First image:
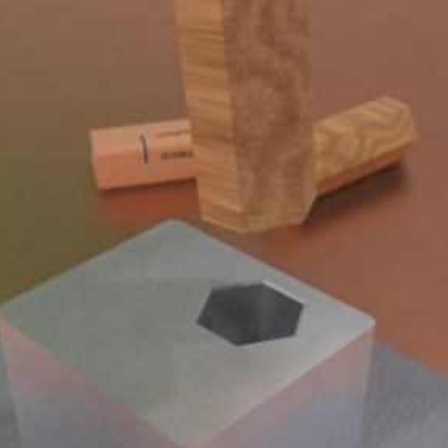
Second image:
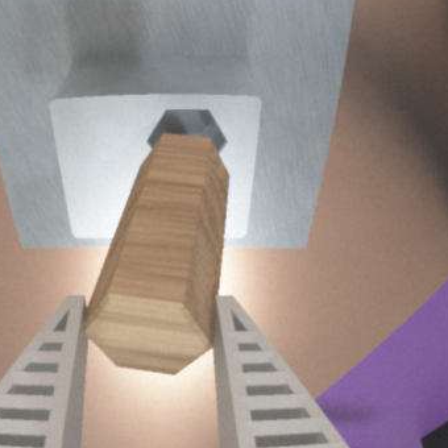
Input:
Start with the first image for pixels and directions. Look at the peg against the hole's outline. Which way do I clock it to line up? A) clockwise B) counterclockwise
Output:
B
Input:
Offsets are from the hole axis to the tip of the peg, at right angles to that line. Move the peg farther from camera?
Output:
No
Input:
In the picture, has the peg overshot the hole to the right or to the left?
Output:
It has overshot to the right.
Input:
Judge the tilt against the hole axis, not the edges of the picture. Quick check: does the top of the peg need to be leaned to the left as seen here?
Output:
No.
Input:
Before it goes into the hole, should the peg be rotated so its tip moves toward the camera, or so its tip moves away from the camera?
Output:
It should be rotated so its tip moves away from the camera.
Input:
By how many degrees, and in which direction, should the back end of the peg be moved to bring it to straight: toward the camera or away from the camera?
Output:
5°, toward the camera
